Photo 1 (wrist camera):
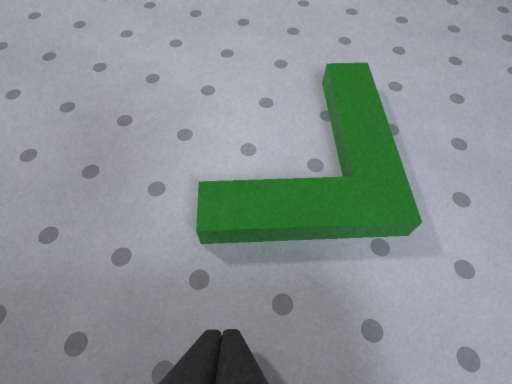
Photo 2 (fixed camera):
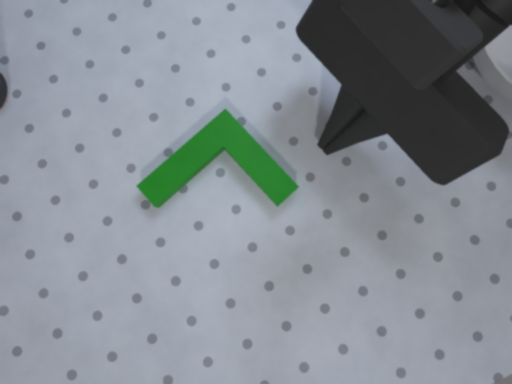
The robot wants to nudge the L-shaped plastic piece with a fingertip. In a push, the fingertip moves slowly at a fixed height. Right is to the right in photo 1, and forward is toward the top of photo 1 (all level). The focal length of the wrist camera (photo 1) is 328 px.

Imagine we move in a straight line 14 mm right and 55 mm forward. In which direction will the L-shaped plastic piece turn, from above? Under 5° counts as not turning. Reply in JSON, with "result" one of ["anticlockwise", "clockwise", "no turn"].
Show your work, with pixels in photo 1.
The push goes from (222, 347) to (260, 208).
In photo 1, it goes mostly up.
The center of mass is at (331, 165).
The push's line passes left of the center of mass.
Pushing up, left of the center of mass, turns it clockwise.
Answer: {"result": "clockwise"}

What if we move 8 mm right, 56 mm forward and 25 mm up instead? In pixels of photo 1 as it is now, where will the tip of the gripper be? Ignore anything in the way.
(247, 176)

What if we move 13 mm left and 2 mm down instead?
(187, 348)
